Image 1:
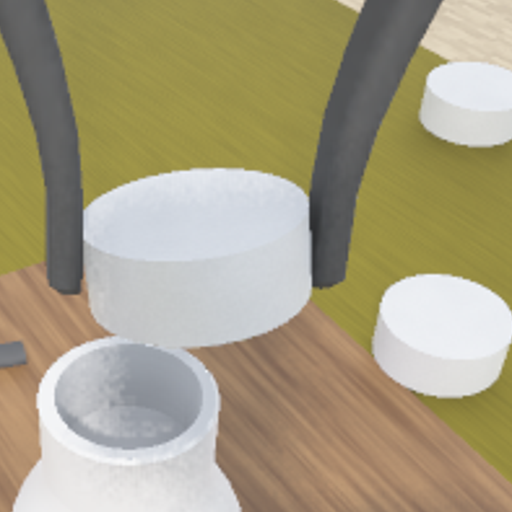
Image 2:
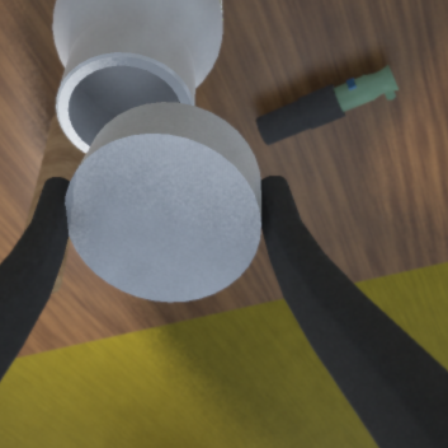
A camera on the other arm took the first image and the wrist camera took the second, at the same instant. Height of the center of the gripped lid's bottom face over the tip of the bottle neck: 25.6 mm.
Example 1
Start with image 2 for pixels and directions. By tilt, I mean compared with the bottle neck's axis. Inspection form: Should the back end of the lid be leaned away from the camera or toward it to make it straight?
The back end should be leaned 13° away from the camera.
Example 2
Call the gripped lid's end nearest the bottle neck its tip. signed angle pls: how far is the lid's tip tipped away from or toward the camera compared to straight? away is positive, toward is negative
+13°
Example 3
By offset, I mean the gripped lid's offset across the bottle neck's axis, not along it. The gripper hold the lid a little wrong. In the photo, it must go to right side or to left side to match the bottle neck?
Left side
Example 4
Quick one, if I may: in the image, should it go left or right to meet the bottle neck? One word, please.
left
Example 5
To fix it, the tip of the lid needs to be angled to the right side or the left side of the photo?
It needs to be angled to the left side.
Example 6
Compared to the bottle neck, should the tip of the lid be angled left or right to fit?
Left.
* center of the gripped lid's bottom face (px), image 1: (199, 293)
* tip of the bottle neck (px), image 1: (128, 394)
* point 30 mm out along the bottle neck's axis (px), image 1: (130, 277)
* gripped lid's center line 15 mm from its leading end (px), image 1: (192, 217)
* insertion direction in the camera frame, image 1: [0.01, 0.72, 0.69]
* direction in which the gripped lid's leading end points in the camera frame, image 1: [0.13, 0.85, 0.51]
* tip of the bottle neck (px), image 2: (125, 115)
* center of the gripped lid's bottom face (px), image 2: (170, 184)
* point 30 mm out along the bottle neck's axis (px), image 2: (112, 195)
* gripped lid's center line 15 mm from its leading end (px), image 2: (161, 220)
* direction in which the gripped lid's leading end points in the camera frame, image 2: [0.16, -0.47, 0.87]
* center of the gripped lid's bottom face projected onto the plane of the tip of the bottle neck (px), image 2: (174, 117)
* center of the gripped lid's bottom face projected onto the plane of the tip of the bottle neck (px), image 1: (192, 391)
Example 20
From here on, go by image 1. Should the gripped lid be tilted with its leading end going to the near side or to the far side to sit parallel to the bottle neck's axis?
far side
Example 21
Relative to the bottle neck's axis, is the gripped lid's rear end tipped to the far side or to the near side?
far side
